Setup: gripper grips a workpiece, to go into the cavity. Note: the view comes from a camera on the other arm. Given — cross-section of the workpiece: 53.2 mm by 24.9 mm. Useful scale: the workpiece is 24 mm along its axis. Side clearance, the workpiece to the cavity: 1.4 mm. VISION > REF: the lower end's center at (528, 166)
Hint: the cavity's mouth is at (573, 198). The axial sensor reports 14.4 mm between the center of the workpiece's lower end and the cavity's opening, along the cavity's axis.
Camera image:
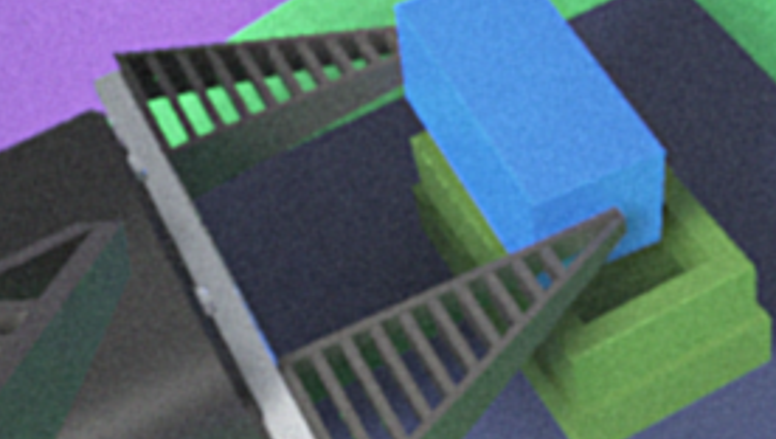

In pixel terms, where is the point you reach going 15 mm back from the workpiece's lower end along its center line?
(526, 111)
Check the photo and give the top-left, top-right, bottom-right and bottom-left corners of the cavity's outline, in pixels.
(446, 142), (565, 85), (712, 259), (583, 325)
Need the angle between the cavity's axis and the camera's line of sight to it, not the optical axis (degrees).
42.1
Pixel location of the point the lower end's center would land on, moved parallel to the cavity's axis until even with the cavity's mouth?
(538, 217)
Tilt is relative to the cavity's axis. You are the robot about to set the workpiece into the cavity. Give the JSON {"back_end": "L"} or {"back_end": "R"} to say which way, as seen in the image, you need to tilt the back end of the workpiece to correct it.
{"back_end": "L"}
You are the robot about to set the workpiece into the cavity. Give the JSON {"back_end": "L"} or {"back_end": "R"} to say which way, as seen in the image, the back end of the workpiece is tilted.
{"back_end": "R"}
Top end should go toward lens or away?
away
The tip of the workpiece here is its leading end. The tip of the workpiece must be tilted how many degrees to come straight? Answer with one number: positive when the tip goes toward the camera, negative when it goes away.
+2.7°
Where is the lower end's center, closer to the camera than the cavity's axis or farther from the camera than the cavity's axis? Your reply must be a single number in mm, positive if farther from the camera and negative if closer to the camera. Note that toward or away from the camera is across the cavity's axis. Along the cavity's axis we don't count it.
-3
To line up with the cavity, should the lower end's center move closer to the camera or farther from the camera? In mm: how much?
3 mm farther
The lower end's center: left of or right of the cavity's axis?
left
